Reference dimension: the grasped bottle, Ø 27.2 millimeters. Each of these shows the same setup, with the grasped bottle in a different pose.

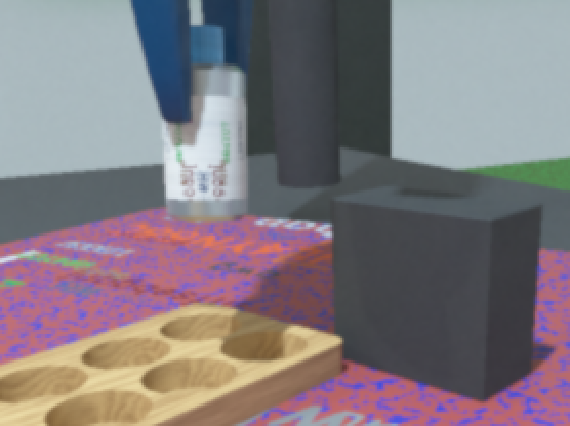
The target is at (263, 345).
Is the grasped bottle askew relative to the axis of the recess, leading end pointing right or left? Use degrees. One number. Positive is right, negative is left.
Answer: -3
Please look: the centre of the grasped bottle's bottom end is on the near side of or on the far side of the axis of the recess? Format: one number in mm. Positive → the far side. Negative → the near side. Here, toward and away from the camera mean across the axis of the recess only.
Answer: -3.1
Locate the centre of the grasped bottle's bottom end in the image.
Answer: (207, 219)

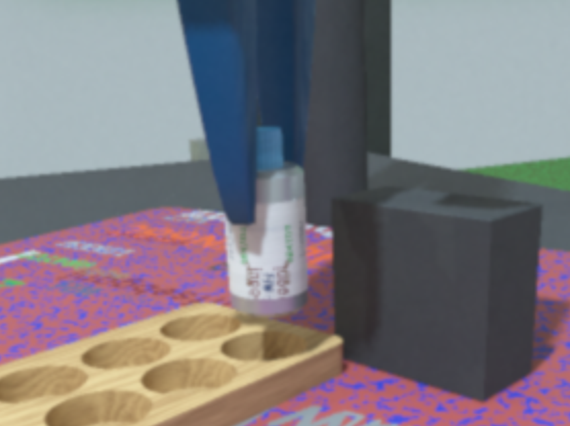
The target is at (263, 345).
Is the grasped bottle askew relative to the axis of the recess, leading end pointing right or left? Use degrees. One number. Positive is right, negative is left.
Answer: 0
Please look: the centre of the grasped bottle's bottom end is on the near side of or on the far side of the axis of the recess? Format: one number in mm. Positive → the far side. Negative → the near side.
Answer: -6.8
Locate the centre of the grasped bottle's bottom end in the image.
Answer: (270, 307)

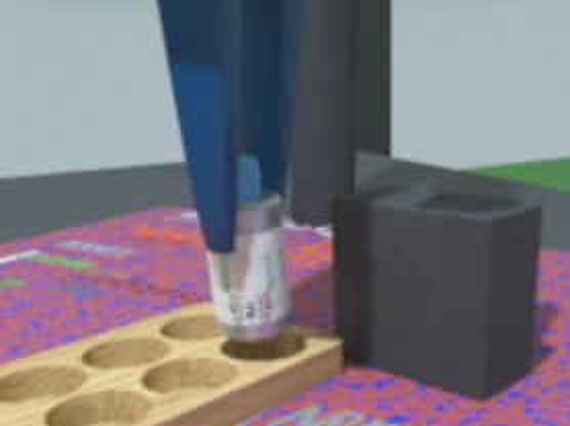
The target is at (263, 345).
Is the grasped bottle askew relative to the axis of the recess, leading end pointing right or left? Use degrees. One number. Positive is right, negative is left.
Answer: 2
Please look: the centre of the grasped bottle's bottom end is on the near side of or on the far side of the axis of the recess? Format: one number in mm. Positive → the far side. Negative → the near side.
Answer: -0.9
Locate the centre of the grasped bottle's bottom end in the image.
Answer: (254, 328)

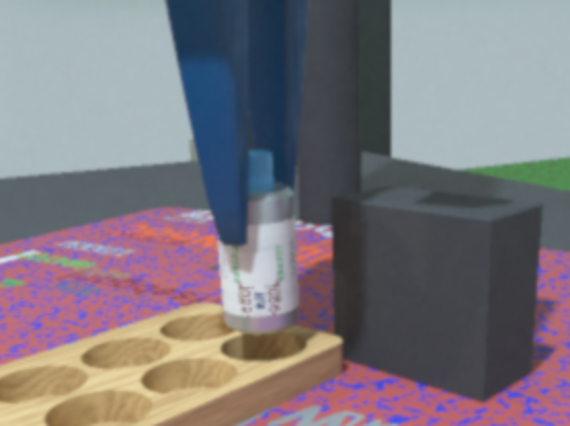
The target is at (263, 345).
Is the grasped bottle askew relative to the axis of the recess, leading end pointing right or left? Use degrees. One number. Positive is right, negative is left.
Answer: 0
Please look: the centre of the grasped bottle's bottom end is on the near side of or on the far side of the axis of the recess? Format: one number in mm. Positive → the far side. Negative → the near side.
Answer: 0.0
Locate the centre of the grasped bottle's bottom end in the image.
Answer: (262, 323)

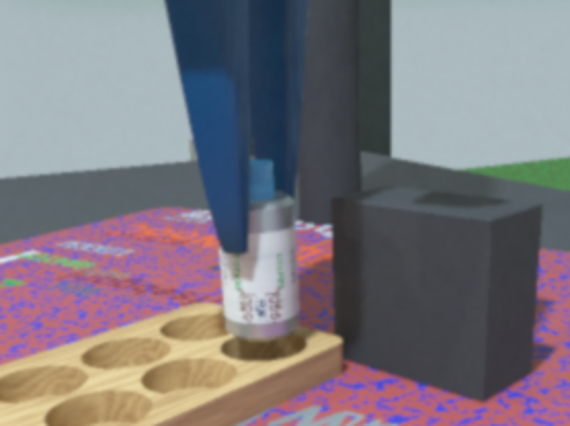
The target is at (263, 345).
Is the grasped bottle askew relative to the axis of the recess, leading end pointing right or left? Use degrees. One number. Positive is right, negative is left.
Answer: 0
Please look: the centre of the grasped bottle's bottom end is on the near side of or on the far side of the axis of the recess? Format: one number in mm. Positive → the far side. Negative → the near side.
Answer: 2.2
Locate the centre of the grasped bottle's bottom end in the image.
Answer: (263, 330)

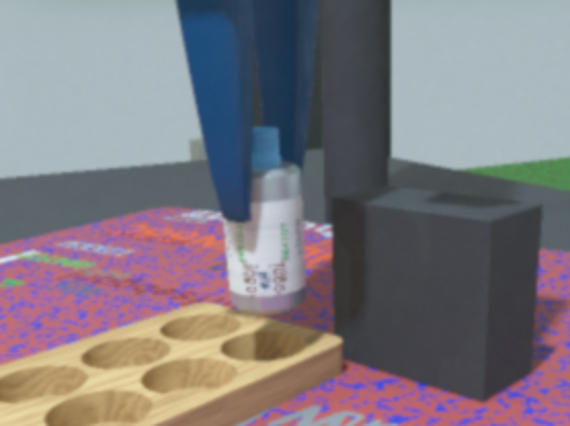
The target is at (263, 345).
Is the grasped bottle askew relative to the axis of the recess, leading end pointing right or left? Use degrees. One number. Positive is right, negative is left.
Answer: 1
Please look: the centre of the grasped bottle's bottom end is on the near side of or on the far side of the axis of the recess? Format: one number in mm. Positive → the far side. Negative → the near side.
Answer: -1.4
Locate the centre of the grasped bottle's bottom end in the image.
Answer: (269, 303)
